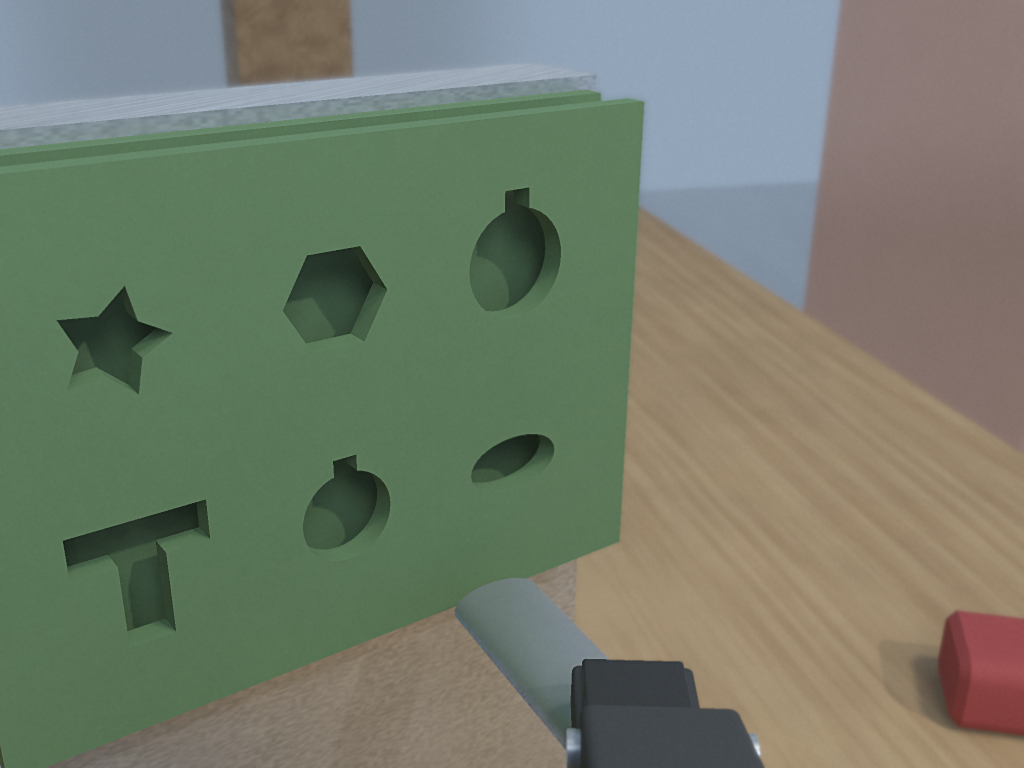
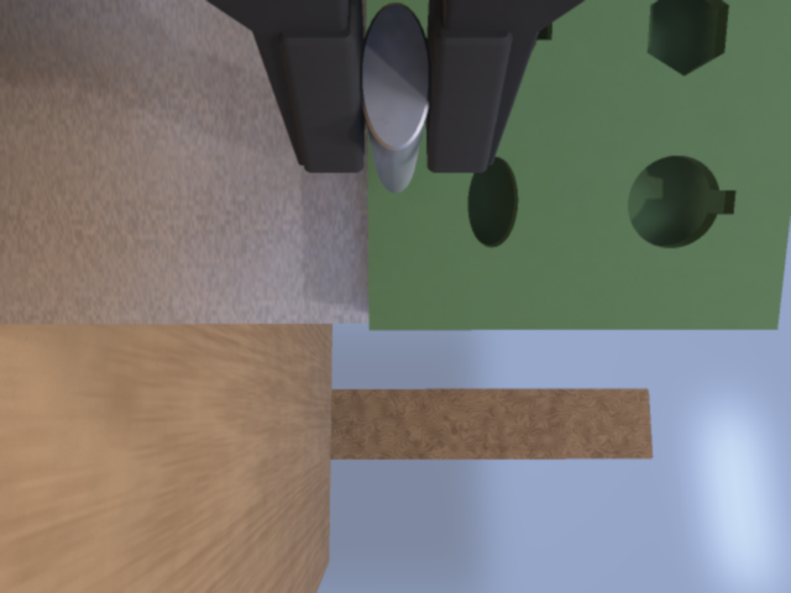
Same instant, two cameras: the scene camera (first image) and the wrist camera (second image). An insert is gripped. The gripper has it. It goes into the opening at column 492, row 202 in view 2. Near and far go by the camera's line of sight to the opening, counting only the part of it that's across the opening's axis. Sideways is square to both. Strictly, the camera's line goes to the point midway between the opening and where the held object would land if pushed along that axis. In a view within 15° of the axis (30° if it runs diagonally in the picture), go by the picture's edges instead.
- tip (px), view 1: (495, 599)
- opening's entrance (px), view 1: (513, 462)
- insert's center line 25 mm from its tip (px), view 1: (565, 677)
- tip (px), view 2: (395, 150)
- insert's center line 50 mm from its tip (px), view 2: (395, 87)
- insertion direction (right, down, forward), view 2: [-0.01, -0.20, 0.98]
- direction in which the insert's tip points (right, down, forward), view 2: [0.00, -0.06, 1.00]
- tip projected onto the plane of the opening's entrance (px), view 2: (395, 150)
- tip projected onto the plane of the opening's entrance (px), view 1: (466, 576)
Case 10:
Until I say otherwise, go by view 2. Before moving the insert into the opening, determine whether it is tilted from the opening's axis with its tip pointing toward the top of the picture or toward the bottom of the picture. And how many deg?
down, 8°
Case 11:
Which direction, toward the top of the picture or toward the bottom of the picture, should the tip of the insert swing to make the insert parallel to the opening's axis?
up
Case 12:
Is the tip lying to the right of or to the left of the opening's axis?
left
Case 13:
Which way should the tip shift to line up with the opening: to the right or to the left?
right
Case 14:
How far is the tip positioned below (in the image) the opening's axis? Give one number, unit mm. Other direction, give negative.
-10.7
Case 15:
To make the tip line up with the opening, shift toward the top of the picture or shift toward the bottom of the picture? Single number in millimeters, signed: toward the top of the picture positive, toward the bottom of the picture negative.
-10.7
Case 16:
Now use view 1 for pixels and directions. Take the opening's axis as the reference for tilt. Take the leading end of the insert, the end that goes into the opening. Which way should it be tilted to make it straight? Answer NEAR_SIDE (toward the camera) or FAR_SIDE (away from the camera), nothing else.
NEAR_SIDE
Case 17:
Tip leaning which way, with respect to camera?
Away from the camera.
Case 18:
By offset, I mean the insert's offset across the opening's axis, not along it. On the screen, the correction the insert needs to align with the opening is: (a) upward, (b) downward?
(a) upward
